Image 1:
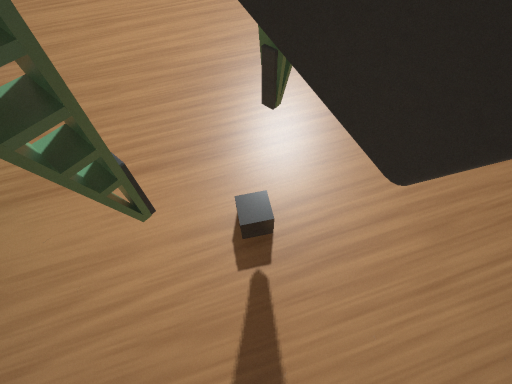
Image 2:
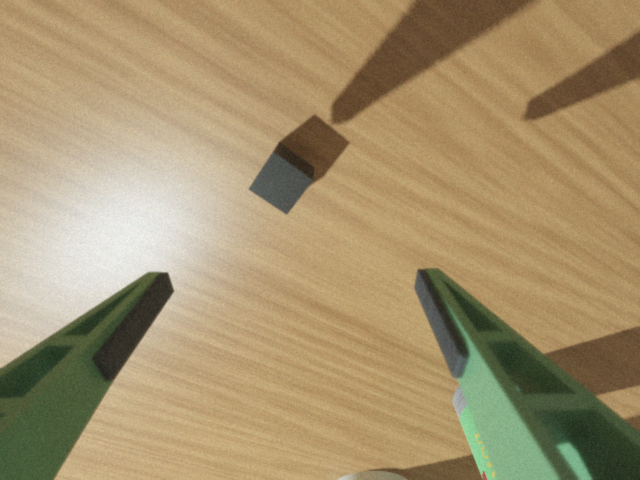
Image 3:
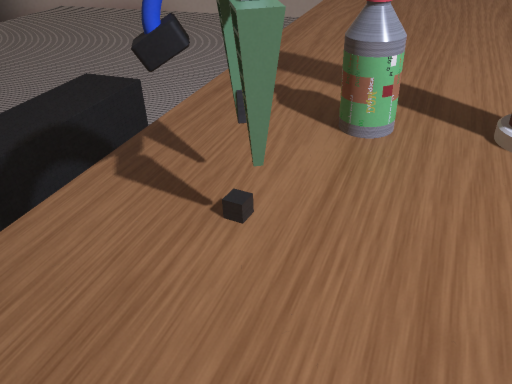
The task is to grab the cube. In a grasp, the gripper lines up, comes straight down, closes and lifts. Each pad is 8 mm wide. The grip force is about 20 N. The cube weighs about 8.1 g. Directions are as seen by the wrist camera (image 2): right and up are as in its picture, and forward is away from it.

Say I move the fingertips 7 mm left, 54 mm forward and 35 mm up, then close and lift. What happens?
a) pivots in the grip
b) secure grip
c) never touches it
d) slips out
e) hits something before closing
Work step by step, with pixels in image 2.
Open fingertips: (213, 195) and (366, 193)
Their height above the table: 6 mm
Way in: clear.
The fingers overlap it by 15 mm from their tips.
They meet a corner or a slope.
That's too steep for friction to hold.
Answer: d

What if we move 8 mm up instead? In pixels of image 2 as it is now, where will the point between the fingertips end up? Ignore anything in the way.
(293, 254)

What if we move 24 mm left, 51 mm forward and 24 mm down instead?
(254, 314)
